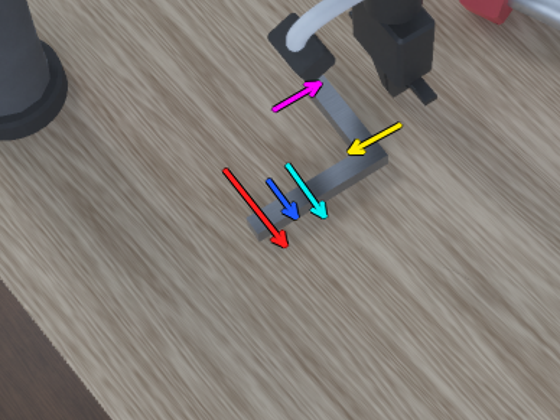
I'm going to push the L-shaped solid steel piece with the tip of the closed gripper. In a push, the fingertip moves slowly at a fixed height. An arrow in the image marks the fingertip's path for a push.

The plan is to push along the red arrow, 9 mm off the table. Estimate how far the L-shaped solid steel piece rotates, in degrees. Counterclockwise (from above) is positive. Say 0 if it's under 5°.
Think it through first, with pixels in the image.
The push goes from [225, 170] to [284, 245].
In the image, it goes mostly down.
The center of mass is at [327, 161].
The push's line passes left of the center of mass.
Pushing down, left of the center of mass, turns it counterclockwise.
Answer: 25
